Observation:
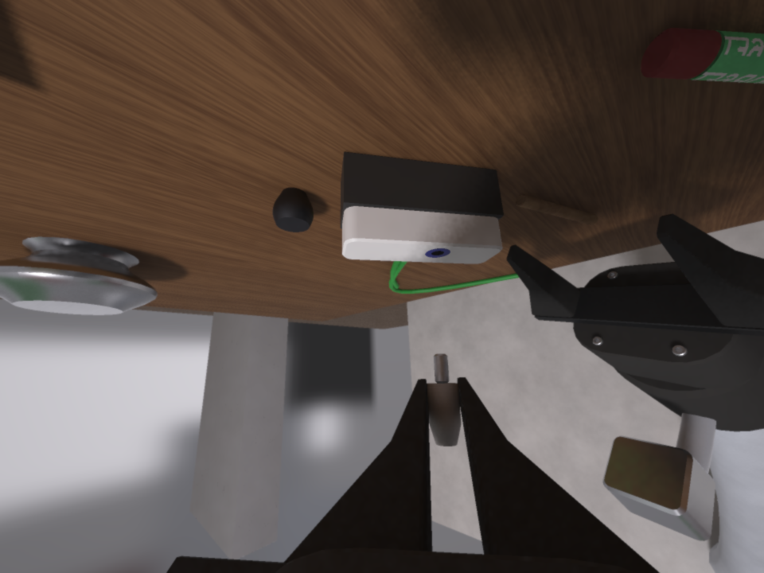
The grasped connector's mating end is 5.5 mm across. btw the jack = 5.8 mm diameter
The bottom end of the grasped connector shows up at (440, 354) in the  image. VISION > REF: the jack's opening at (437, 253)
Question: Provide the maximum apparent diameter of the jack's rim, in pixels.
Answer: 13 px

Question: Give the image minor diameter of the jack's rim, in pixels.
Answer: 5 px

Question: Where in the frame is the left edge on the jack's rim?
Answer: (431, 253)

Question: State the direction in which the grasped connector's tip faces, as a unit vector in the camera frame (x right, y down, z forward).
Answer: [-0.01, -0.95, 0.30]

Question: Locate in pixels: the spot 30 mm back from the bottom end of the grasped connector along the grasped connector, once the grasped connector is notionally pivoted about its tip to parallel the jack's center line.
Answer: (447, 437)

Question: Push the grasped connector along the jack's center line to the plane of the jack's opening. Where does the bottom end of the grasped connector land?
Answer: (431, 249)

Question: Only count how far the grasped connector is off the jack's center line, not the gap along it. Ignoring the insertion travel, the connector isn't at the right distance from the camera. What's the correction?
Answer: Move it farther from the camera.

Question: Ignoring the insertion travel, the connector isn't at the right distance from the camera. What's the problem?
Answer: It's too close to the camera.
